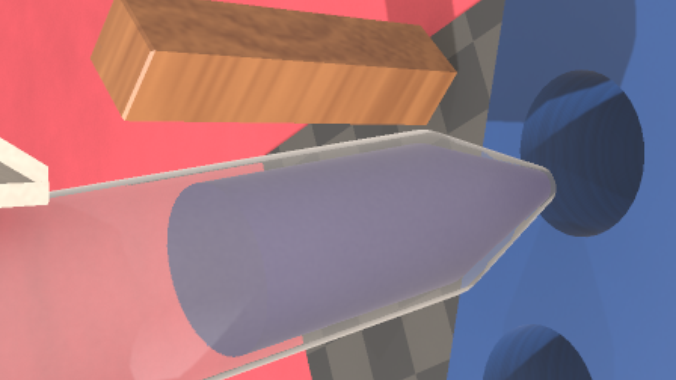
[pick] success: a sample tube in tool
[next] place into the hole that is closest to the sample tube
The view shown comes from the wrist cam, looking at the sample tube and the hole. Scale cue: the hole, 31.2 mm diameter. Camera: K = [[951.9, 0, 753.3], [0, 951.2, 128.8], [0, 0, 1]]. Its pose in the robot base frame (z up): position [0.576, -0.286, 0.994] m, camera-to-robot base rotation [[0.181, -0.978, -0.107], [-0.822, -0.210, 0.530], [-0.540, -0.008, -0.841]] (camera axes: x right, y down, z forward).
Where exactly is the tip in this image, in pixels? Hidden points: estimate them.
(542, 185)

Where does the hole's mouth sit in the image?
(579, 153)

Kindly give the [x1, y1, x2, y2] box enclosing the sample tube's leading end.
[528, 166, 556, 203]

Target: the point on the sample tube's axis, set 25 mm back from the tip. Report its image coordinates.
(431, 214)

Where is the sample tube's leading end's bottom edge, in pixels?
(544, 203)

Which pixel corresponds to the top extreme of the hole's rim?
(576, 70)

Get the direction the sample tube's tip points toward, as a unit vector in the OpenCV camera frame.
[0.53, -0.14, 0.84]

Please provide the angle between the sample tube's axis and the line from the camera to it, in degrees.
46

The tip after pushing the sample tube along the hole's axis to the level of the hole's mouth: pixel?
(563, 183)

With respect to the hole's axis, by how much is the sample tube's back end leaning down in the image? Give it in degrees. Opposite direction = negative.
+8

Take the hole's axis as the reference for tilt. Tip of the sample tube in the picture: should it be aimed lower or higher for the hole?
lower

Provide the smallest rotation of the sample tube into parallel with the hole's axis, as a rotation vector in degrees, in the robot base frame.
[-2, 8, 0]

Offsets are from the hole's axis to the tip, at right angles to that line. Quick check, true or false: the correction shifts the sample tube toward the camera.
True

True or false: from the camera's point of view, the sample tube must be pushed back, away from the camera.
False

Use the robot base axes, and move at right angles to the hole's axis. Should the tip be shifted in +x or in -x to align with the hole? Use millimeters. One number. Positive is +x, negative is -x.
+6.5

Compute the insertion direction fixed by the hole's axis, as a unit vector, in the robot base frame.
[0.00, 0.00, -1.00]

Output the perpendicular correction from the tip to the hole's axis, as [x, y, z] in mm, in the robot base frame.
[6.5, -2.7, 0.0]

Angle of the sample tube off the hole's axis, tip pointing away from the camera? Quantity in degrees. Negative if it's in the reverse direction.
0

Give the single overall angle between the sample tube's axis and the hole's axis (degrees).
8
